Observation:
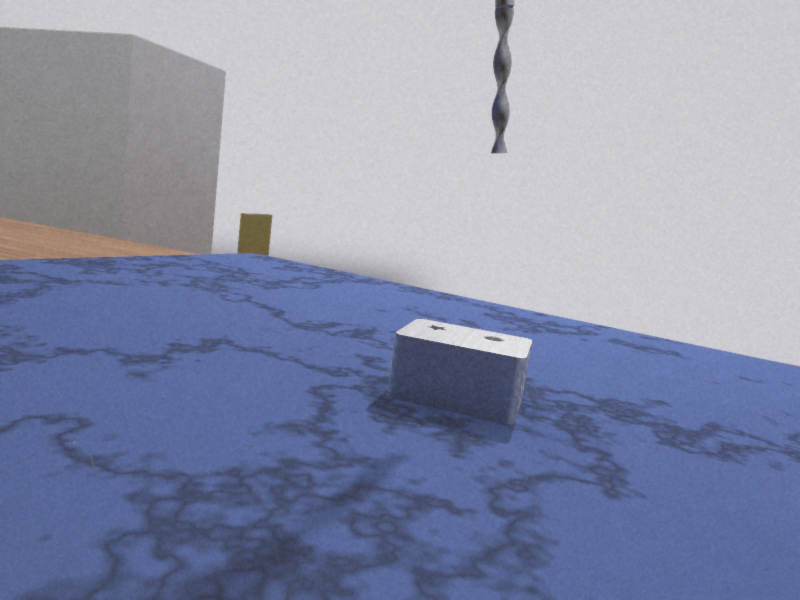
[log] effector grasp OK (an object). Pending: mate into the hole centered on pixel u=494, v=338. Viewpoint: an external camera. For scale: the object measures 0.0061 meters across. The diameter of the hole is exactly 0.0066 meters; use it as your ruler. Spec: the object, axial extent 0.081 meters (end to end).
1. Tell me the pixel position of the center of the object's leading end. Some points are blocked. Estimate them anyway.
[499, 153]
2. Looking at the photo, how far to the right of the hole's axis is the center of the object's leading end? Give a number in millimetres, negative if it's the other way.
-8.1
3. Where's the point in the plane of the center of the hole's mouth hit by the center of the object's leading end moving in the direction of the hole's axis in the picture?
[471, 330]
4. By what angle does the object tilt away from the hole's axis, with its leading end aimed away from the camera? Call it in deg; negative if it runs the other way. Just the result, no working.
+8
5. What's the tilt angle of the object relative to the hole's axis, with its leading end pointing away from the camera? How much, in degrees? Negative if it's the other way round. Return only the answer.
+8
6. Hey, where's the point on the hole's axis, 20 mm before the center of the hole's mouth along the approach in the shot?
[503, 280]
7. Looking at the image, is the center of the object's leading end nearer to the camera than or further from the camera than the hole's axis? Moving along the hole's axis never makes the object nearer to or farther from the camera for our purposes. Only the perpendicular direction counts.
further
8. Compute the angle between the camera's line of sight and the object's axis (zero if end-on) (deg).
87°
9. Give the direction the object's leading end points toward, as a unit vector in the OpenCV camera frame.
[0.01, 0.96, 0.28]
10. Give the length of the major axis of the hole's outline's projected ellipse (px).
20 px
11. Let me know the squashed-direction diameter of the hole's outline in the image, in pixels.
4 px
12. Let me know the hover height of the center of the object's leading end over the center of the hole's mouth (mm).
61.8 mm
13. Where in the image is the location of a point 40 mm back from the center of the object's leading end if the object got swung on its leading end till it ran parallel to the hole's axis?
[518, 28]
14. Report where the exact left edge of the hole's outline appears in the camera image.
[484, 337]
